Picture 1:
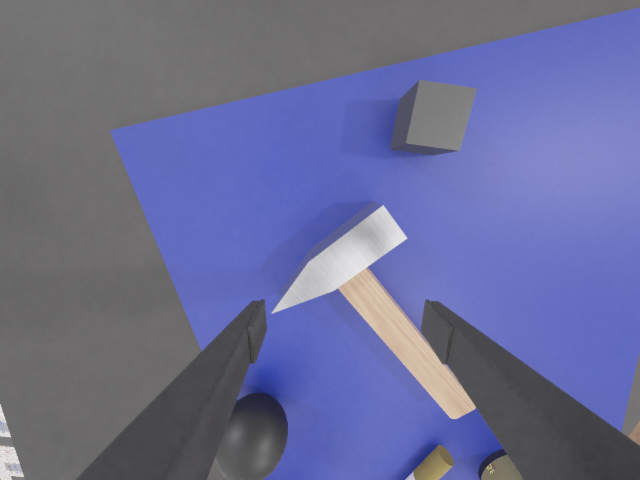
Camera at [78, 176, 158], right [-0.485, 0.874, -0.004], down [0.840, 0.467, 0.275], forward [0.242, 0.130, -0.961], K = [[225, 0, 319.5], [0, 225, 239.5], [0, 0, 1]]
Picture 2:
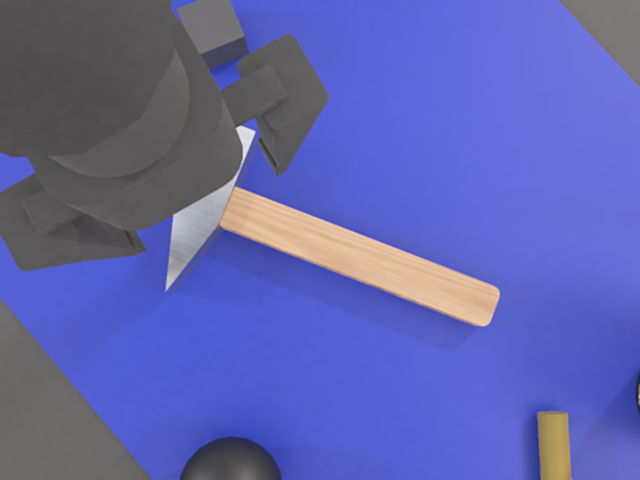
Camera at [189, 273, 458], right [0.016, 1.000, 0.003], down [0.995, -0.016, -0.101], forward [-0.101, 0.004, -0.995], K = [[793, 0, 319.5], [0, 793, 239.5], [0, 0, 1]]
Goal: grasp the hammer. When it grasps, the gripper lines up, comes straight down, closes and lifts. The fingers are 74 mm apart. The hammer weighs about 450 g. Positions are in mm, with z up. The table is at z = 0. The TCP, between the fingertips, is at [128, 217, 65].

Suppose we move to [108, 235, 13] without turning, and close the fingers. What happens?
A finger hits the hammer on the way in.

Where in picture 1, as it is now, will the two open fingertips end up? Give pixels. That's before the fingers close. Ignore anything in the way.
[320, 260] and [429, 260]

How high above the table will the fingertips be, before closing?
13 mm

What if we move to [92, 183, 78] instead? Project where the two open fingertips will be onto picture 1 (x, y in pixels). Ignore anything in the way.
[215, 222] and [421, 222]

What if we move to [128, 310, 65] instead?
[425, 389] and [566, 389]

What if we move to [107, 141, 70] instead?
[108, 199] and [301, 199]

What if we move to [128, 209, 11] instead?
[273, 264] and [379, 264]

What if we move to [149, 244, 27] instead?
[303, 323] and [413, 323]

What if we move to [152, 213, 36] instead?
[254, 313] and [374, 313]

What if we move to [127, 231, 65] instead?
[294, 325] and [448, 326]

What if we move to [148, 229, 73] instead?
[268, 368] and [426, 369]
